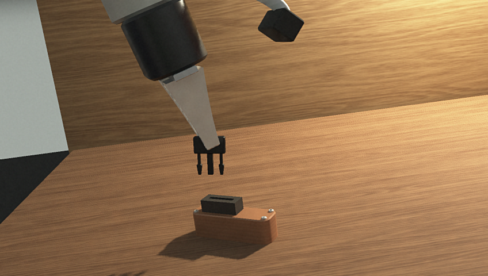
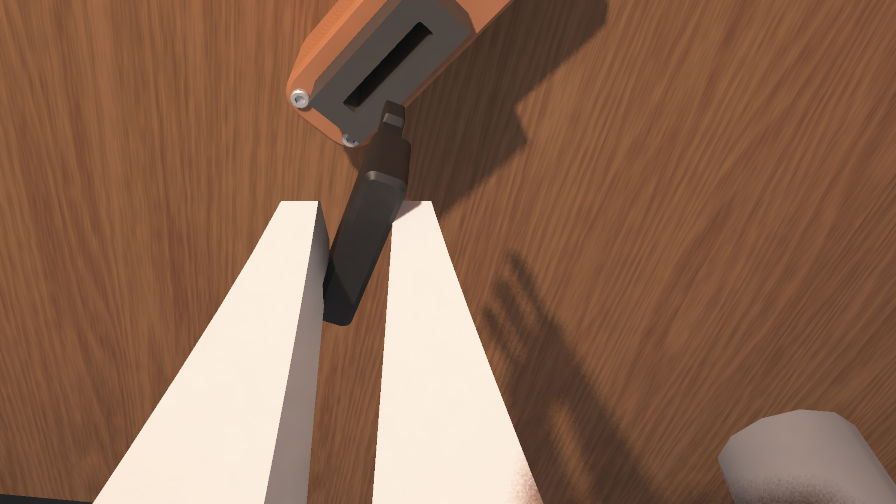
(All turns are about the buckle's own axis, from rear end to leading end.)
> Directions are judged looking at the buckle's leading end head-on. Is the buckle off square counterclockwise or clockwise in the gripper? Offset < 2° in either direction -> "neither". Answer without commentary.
Counterclockwise

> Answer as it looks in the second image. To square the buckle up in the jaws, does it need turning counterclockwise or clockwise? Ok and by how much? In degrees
Counterclockwise, 22°

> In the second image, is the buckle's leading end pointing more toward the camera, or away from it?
Away
